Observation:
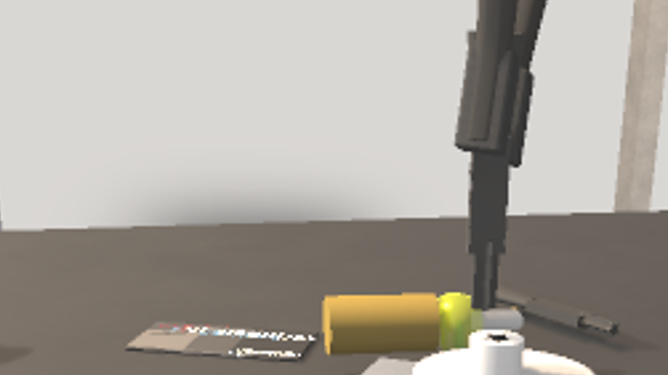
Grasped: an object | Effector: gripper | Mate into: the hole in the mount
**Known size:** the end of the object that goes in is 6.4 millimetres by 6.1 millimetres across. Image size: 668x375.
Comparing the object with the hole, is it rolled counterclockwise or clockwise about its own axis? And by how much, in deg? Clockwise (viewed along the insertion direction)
Can't tell exactly from this view: probably between 7° clockwise and 41° counterclockwise. I'd look again from closer, or from another side.
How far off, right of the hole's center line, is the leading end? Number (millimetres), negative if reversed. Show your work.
Leading end at (482, 308), hole at (497, 337)
Gap along the axis ≈ 6.7 mm
Pushed straight in, it lands at (481, 334)
Its miss has a component of 16.1 px left
Scale that way ≈ 4.05 px/mm
Offset = 16.1 / 4.05 = 4.0 mm
Answer: -4.0
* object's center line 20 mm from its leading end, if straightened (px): (486, 226)
